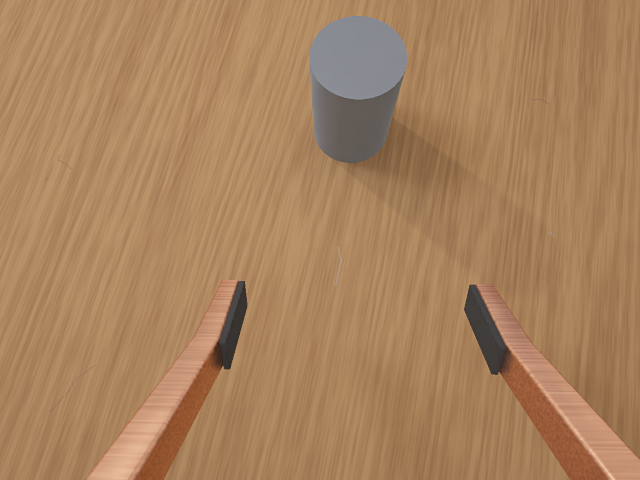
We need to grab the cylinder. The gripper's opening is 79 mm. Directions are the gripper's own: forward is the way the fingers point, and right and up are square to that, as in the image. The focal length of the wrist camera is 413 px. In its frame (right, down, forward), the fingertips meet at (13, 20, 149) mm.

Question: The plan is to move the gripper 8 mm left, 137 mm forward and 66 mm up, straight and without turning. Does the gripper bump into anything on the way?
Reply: No.

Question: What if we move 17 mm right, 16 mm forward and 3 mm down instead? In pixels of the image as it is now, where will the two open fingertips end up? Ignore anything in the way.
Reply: (297, 276) and (497, 279)

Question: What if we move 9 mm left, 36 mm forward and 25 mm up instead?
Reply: (234, 189) and (429, 191)

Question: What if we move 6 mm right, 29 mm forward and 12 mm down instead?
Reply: (275, 275) and (457, 277)

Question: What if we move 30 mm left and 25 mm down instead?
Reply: (176, 342) and (377, 346)
